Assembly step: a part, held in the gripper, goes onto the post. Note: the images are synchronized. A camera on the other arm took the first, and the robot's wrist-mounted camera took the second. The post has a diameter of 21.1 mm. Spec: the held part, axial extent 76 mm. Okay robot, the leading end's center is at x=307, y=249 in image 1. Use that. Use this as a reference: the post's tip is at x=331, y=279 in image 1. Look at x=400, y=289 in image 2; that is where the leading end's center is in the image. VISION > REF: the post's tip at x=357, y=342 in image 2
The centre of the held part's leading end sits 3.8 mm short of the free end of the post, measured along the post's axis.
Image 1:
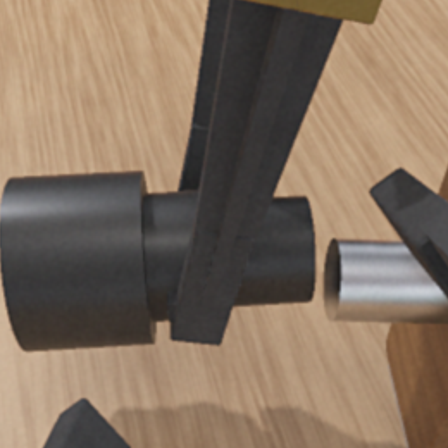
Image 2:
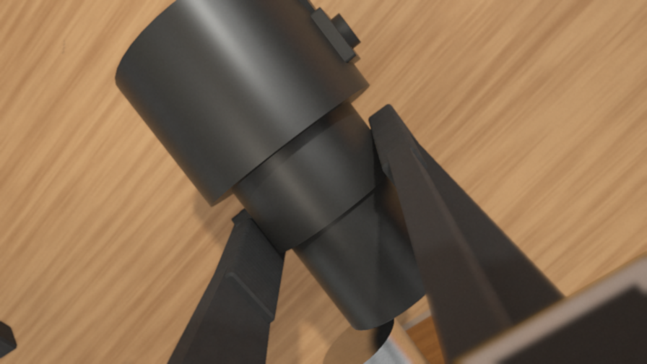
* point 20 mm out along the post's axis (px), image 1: x=253, y=277
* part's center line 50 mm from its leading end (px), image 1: x=121, y=259
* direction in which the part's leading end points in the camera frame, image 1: [1.00, -0.06, 0.05]
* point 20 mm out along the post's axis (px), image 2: x=306, y=278
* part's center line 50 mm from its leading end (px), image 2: x=271, y=121
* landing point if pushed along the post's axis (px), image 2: x=409, y=301
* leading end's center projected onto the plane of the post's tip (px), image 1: x=321, y=249

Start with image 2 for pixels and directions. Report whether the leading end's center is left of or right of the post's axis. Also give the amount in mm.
right, 15.7 mm

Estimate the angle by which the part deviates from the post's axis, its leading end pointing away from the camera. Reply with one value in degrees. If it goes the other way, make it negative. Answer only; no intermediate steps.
-6

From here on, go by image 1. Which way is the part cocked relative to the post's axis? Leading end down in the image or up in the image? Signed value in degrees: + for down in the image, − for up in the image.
-5

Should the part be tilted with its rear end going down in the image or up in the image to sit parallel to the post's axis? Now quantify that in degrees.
up, 5°
